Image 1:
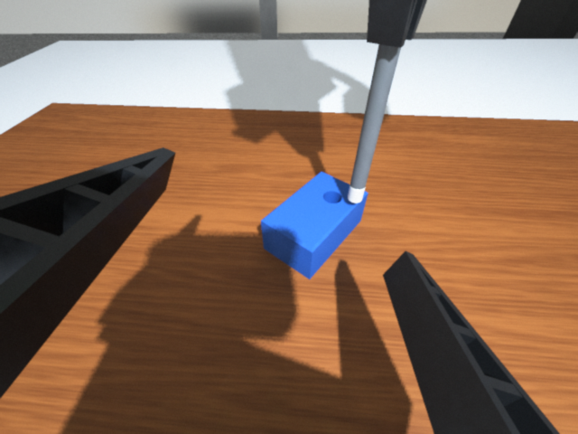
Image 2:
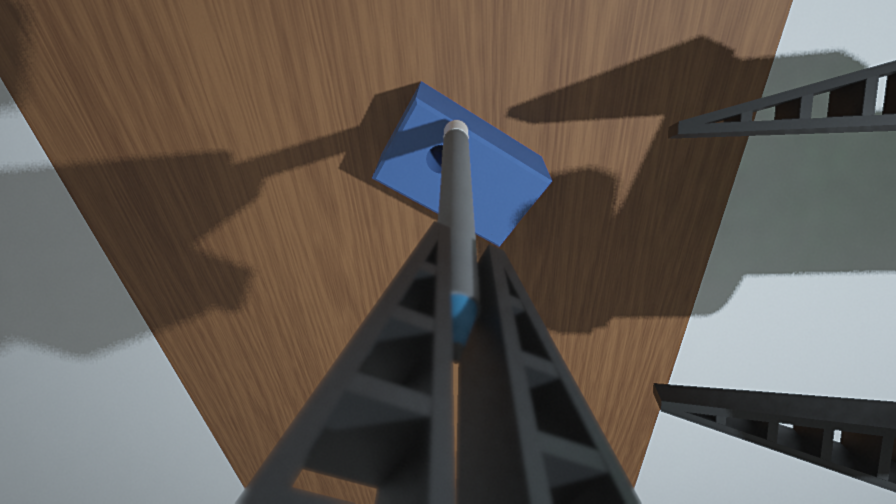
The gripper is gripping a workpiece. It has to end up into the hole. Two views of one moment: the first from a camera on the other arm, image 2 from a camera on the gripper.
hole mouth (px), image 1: [332, 197]
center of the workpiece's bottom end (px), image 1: [354, 199]
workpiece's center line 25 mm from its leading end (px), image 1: [362, 165]
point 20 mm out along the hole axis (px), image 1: [336, 171]
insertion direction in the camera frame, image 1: [0.00, 0.70, 0.71]
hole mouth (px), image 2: [441, 159]
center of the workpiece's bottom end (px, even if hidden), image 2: [456, 131]
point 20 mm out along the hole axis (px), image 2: [439, 180]
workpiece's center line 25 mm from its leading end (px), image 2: [456, 155]
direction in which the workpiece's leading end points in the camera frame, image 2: [0.02, -0.55, 0.83]
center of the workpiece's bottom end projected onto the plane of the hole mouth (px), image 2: [456, 126]
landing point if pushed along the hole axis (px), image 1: [353, 205]
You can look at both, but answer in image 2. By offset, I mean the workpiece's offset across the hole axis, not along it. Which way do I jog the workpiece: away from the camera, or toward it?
away
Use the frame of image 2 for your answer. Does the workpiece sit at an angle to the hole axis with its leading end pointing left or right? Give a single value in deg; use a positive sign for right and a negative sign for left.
-0.3
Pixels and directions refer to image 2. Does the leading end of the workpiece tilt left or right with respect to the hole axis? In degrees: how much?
0.3° left
